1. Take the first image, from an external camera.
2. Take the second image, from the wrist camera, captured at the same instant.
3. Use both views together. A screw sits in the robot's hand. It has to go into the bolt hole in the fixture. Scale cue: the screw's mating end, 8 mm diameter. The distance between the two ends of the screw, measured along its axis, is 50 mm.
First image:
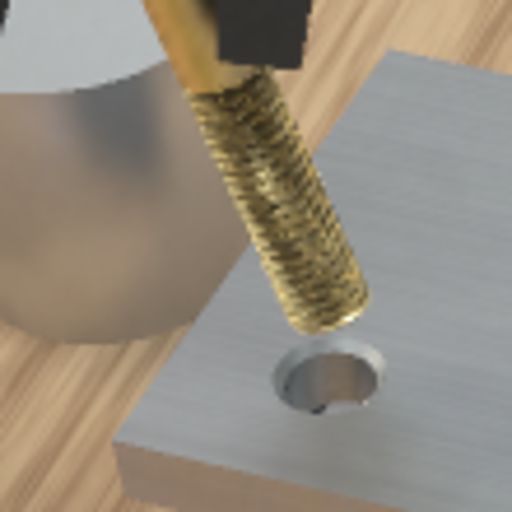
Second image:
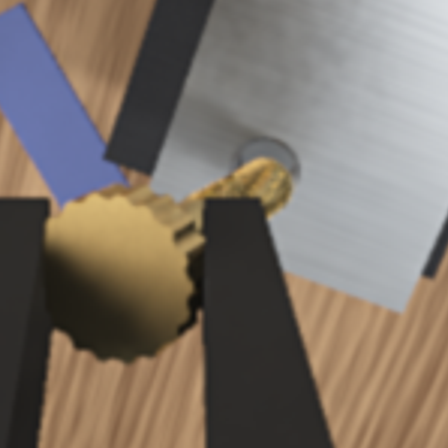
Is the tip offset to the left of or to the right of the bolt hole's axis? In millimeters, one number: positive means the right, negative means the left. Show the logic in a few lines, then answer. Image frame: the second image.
Tip at [267, 185], bolt hole at [265, 170]
Gap along the axis ≈ 7.5 mm
Pushed straight in, it lands at [271, 165]
Its miss has a component of 5.2 px to the right
Scale that way ≈ 6.93 px/mm
Offset = 5.2 / 6.93 = 0.8 mm
=> 0.8
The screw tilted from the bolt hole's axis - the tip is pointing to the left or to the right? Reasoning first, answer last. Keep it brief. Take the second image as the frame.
Tip at [267, 185]
50 mm back along its center line: [111, 280]
If it were straight, that would be at [230, 361]
The difference has a component of 133.0 px to the left
At about 9.21 px/mm, that's 133.0 / 9.21 = 14.4 mm
Its tail end leans asin(14.4 / 50) = 17° that way, so its tip points to the right
=> right
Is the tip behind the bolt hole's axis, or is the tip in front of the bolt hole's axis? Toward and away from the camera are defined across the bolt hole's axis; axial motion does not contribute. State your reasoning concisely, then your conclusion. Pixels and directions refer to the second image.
The second image: tip at [267, 185], bolt hole at [265, 170]
The first image: tip at [331, 310], bolt hole at [329, 375]
Let g be the gap along the axis, d the offset away from the second image's camera, and s the offset to the right in the second image
s ≈ 0.8 mm
In the second image it looks 1.9 mm out along the axis: 0.38 g + 0.93 d = 1.9
In the first image it looks 5.9 mm out along the axis: 0.73 g - 0.63 d - 0.26 s = 5.9
Solving: g = 7.5 mm, d = -1.0 mm
=> in front
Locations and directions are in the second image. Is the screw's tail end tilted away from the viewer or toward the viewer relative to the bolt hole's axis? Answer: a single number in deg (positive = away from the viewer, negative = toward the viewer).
-6
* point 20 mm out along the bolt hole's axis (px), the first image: [304, 213]
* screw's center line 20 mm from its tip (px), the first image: [249, 128]
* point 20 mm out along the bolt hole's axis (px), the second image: [252, 227]
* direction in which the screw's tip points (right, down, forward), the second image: [0.38, -0.23, 0.90]
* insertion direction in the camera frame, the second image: [0.12, -0.40, 0.91]
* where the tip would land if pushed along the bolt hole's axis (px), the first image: [340, 369]
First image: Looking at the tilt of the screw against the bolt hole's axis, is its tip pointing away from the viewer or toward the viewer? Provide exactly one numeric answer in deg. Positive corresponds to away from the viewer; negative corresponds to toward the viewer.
-12
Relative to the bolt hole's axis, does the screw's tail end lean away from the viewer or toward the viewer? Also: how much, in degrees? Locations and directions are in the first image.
12° away
